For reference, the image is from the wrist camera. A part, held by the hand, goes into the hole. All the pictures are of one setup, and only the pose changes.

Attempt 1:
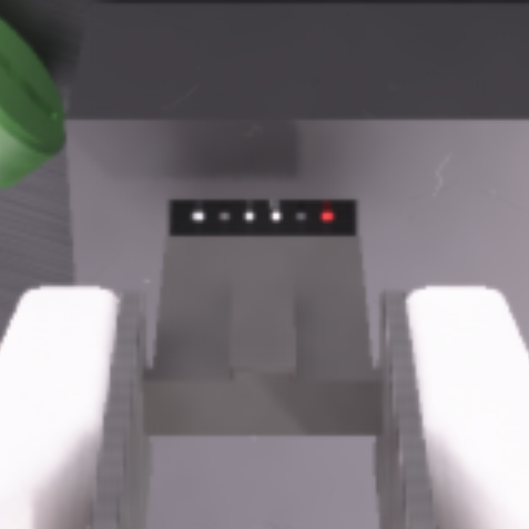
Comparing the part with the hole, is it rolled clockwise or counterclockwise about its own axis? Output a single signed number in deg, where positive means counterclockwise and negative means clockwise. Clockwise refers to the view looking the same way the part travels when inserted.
0
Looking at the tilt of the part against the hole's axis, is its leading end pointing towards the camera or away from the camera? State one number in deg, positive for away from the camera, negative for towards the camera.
0
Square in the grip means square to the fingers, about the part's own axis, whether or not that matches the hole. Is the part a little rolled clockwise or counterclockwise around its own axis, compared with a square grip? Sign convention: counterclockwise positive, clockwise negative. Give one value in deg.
0
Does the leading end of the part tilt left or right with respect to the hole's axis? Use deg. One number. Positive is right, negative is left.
0
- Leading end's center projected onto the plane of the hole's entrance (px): (262, 223)

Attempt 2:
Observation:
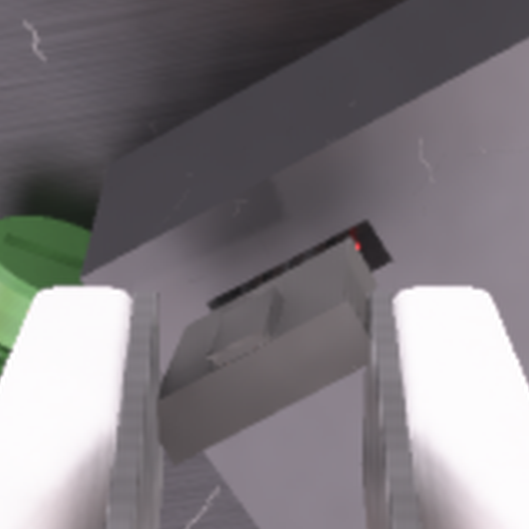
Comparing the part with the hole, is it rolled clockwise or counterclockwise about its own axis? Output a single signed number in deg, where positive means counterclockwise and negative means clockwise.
0
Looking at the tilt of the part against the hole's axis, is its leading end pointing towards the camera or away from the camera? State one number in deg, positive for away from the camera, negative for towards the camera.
12
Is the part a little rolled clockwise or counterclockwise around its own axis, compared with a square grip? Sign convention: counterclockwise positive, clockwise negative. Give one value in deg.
30
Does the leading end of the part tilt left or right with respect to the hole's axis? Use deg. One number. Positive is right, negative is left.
4
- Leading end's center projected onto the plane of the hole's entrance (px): (281, 273)
